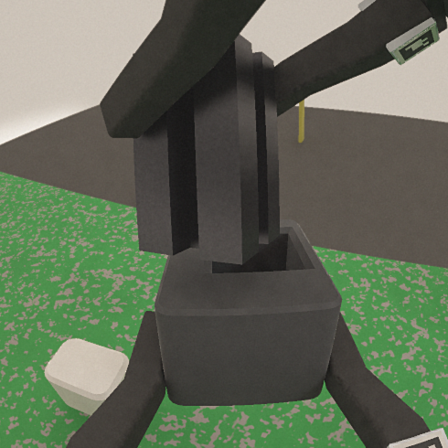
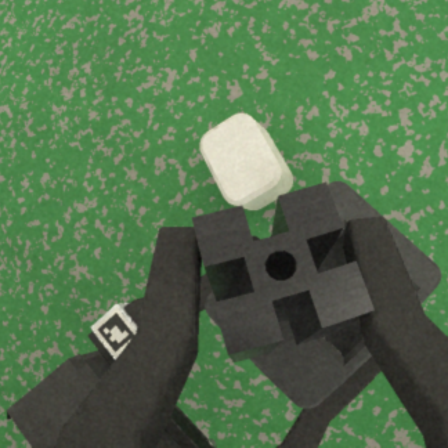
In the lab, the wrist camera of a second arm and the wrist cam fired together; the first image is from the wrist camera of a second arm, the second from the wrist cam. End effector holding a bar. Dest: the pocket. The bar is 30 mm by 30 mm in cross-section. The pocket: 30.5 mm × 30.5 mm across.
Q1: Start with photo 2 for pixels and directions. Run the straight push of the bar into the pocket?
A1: Not yet. Swing the bar's back end 7° left and 8° toward the bottom of the picture, pivoting on its tip. Twist it 27° counterclockwise, as seen from its back end. Shift the bar 23.1 mm right and 2.5 mm toward the top of the picture. Then guide it straight in.

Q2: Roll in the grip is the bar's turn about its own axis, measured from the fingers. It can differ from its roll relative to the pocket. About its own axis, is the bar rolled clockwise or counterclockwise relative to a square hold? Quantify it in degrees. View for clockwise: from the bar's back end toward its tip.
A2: 14° counterclockwise
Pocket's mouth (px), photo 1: [254, 247]
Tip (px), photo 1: [213, 243]
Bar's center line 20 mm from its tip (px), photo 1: [211, 173]
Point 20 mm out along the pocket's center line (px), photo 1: [255, 192]
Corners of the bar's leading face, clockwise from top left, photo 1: [139, 250], [195, 229], [279, 235], [242, 264]
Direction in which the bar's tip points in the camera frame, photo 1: [0.03, 1.00, 0.05]
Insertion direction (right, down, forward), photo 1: [0.03, 0.97, 0.23]
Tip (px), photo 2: [269, 303]
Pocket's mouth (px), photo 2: [345, 292]
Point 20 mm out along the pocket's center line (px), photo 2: [348, 290]
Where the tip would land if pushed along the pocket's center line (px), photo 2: [272, 303]
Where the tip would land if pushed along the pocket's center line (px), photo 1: [214, 275]
